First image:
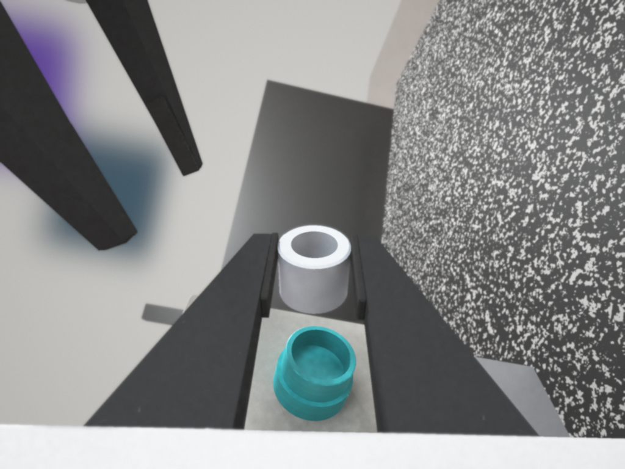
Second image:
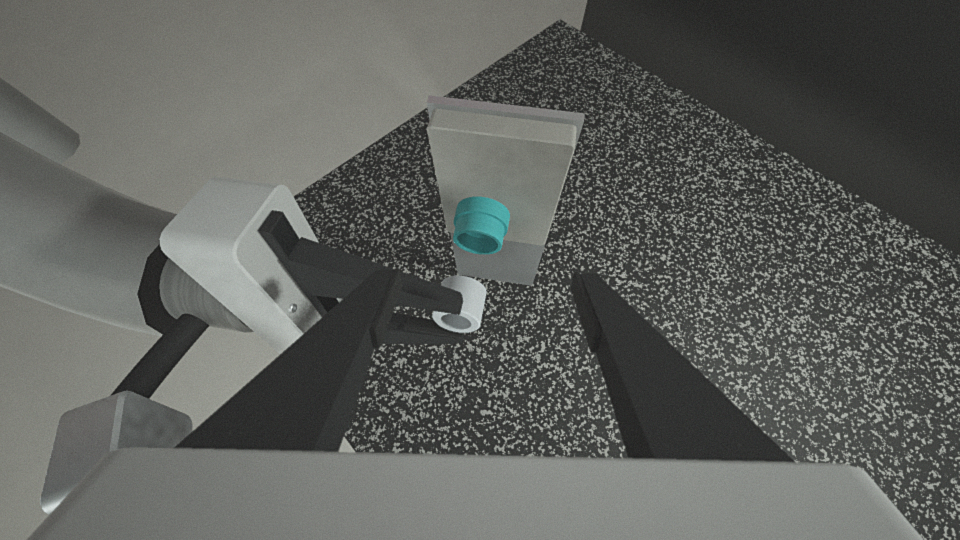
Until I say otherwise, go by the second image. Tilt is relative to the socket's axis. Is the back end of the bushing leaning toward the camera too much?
Yes

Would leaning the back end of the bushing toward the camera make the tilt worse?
Yes

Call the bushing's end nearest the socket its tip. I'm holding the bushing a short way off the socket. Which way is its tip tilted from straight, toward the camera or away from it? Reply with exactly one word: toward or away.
away

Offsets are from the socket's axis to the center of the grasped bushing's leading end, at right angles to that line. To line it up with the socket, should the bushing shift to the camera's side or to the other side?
the other side

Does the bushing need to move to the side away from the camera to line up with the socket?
Yes

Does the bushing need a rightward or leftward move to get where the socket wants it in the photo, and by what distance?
Rightward, 2.6 mm

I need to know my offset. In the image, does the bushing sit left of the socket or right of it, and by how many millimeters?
Left of it, 2.6 mm

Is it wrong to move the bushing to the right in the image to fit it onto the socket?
No
